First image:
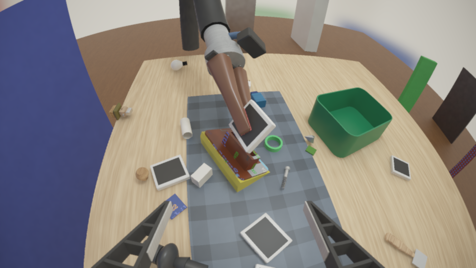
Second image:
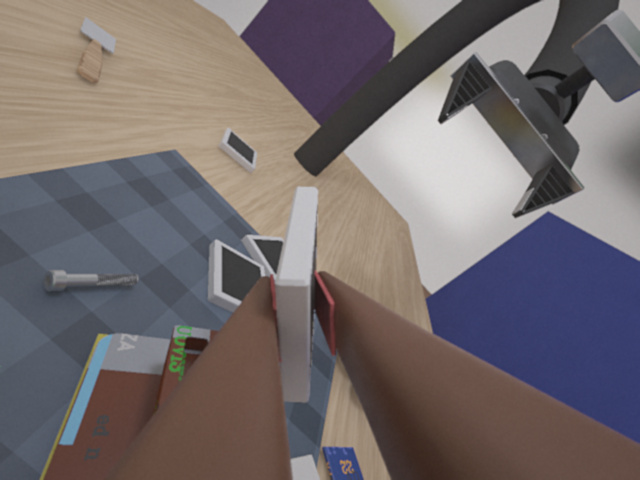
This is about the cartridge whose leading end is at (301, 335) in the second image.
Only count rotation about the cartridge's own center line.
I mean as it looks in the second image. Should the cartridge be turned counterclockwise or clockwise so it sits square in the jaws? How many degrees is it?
12 degrees counterclockwise
